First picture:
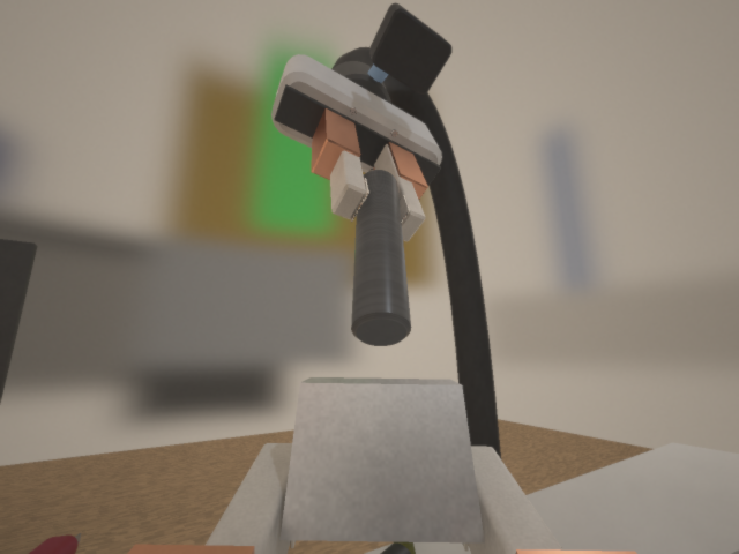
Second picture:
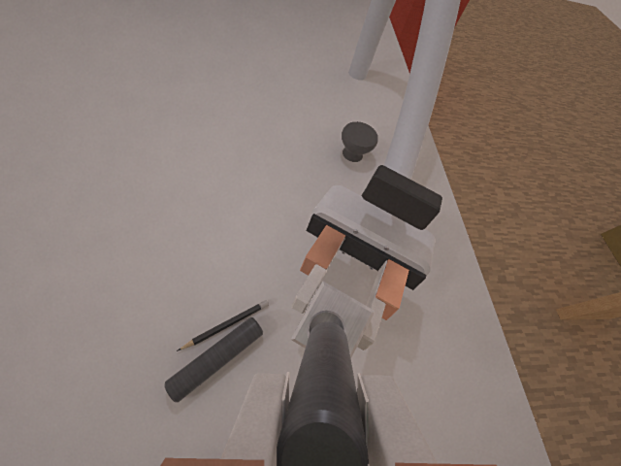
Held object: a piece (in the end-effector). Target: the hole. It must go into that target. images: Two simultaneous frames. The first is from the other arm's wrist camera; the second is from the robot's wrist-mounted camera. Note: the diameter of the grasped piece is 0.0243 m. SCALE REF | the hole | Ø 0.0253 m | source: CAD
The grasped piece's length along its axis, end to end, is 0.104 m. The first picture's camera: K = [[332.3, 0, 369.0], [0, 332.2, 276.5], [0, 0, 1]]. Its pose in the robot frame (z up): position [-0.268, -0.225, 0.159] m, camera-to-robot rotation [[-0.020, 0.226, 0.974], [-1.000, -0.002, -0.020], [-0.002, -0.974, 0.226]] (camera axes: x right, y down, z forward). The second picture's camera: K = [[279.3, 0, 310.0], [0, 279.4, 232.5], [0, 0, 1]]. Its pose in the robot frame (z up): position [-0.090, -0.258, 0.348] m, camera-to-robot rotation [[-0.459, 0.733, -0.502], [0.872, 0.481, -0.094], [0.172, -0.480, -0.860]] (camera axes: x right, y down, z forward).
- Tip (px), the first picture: (381, 333)
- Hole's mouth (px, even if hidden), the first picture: (385, 402)
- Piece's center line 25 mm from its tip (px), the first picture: (380, 285)
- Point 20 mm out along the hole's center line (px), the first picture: (384, 348)
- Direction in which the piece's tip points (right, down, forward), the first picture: [0.00, 0.75, -0.66]
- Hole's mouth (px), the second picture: (326, 330)
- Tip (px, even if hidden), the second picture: (327, 340)
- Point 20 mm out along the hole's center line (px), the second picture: (327, 335)
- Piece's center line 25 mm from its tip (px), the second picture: (327, 355)
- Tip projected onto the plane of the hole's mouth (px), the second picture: (326, 333)
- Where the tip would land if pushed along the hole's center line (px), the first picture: (381, 404)
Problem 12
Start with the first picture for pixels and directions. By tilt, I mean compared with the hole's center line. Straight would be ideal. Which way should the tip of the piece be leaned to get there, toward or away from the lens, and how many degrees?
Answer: Away from the lens, 7°
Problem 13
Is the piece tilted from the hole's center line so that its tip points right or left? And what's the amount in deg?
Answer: 1° right
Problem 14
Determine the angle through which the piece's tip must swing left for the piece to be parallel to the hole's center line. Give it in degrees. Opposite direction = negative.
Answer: 1
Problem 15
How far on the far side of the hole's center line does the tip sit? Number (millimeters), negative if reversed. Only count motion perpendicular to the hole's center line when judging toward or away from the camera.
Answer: 2
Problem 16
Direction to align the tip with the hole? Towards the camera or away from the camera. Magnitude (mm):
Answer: 2 mm towards
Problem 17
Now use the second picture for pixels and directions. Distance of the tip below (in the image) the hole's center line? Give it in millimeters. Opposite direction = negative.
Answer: 2
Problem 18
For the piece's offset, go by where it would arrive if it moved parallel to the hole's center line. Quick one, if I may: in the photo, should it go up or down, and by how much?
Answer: Up, 2 mm
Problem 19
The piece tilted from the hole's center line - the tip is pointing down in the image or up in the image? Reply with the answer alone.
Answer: Up
